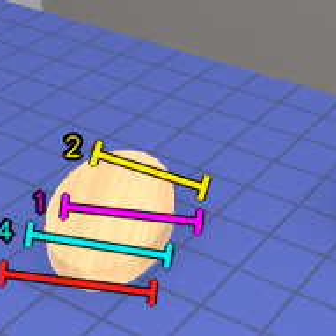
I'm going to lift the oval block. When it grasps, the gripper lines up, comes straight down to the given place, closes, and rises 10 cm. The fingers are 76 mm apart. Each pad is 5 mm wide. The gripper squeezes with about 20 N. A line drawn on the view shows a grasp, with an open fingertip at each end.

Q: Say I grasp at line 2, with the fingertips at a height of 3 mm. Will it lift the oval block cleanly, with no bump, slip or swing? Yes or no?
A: No
